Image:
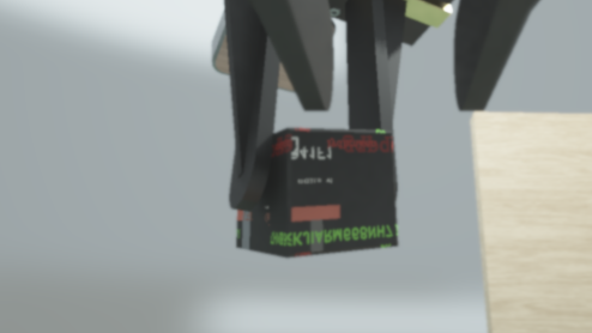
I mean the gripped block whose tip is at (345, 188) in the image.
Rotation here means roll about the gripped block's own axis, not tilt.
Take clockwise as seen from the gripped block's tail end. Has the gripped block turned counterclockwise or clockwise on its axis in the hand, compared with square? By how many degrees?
12 degrees clockwise
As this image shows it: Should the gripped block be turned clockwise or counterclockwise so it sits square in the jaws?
Clockwise
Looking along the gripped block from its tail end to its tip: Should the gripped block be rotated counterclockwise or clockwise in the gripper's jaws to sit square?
Counterclockwise
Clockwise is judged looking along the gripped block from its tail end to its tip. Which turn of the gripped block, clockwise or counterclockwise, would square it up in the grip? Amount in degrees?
12 degrees counterclockwise
